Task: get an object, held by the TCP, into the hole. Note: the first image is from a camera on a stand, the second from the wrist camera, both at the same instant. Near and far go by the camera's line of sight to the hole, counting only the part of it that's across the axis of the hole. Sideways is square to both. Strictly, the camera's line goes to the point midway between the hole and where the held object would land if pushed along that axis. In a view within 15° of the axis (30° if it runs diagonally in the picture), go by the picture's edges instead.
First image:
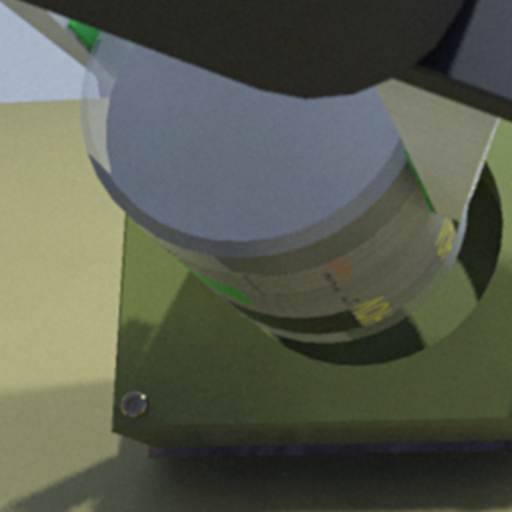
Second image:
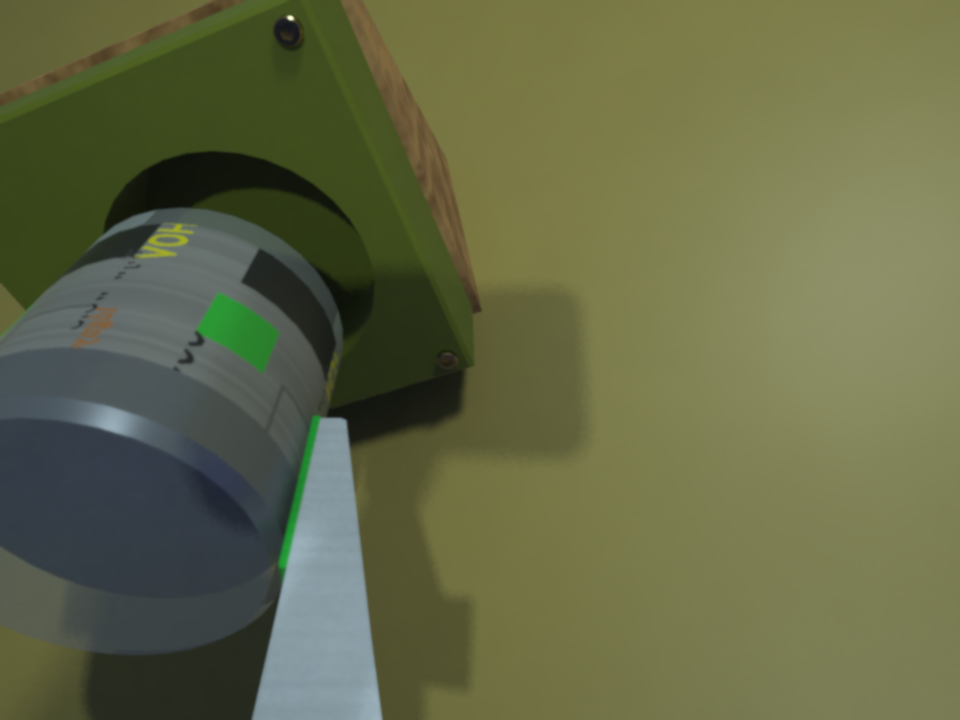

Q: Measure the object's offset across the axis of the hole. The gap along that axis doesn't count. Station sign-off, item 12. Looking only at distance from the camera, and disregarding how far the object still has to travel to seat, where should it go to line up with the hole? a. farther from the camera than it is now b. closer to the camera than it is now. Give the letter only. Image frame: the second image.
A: b
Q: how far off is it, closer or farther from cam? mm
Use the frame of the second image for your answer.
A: farther, 3 mm
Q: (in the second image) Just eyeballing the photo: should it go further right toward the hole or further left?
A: It should go further right.
